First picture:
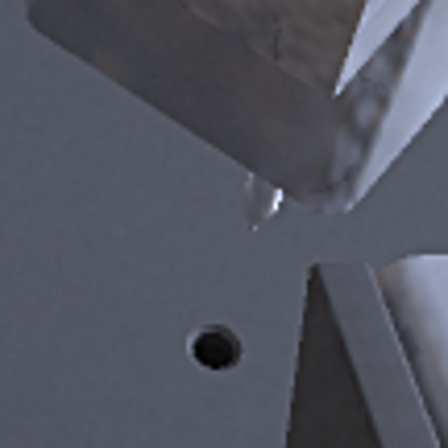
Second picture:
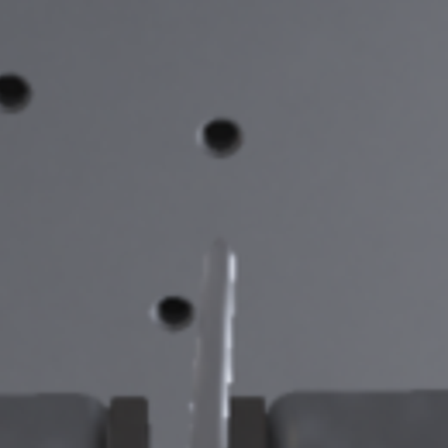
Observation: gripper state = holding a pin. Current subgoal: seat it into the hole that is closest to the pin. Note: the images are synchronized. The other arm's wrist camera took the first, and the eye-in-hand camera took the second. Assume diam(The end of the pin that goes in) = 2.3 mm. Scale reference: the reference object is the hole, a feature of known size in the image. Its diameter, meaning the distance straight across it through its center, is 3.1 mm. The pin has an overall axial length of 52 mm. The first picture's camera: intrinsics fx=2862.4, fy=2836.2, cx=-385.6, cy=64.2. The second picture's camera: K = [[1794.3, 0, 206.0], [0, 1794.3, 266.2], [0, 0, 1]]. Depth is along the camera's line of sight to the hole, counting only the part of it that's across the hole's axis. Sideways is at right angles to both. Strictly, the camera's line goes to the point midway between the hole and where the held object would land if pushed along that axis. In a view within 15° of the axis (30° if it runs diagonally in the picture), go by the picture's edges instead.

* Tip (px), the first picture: (251, 227)
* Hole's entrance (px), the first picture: (214, 347)
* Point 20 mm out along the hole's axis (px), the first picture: (260, 209)
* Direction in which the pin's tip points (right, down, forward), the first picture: [0.04, 0.53, 0.85]
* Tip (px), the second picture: (220, 237)
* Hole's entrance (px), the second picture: (219, 137)
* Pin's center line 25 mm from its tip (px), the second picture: (207, 431)
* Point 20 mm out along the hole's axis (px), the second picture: (220, 257)
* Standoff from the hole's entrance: 17.3 mm
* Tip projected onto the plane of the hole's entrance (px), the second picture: (219, 135)
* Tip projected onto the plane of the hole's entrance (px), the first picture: (212, 345)
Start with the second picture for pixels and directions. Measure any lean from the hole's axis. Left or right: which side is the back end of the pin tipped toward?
Left
